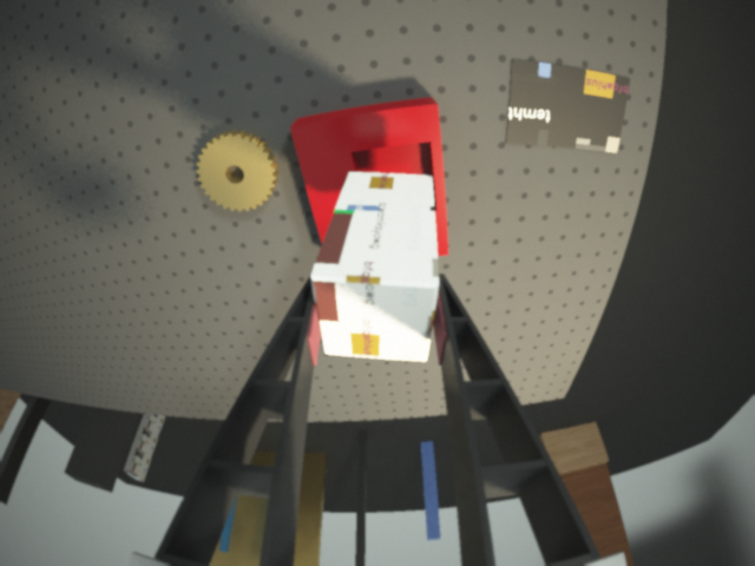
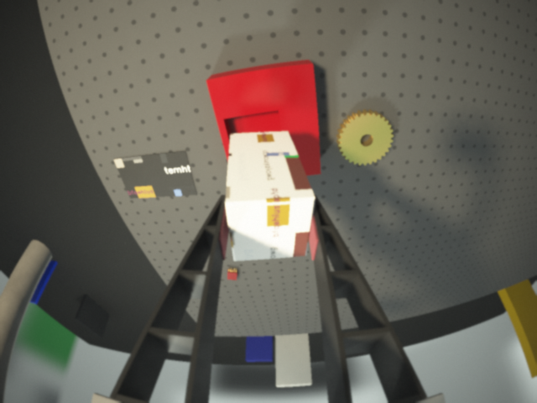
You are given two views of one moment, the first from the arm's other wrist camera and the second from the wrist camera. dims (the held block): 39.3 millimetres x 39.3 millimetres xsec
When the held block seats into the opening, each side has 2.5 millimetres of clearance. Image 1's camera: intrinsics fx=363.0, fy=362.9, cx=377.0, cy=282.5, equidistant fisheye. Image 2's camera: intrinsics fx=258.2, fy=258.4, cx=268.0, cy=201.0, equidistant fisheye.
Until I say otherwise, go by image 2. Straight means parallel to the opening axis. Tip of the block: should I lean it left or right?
Right.
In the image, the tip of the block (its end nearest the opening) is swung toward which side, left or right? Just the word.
left
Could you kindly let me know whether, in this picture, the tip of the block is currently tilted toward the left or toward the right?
The tip is tilted toward the left.
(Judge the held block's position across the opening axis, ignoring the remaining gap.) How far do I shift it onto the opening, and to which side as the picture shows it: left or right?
4.4 mm to the left
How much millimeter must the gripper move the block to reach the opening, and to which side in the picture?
4.4 mm to the left
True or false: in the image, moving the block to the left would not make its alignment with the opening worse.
True
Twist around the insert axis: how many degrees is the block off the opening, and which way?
9°, clockwise
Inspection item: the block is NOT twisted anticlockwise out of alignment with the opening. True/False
True
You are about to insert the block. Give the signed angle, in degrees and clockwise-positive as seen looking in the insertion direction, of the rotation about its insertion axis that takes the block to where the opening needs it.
-9°
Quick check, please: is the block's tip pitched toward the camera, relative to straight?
No
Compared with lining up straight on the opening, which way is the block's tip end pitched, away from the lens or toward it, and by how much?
Away from the lens, 3°
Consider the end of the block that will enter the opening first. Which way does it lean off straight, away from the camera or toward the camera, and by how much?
Away from the camera, 3°
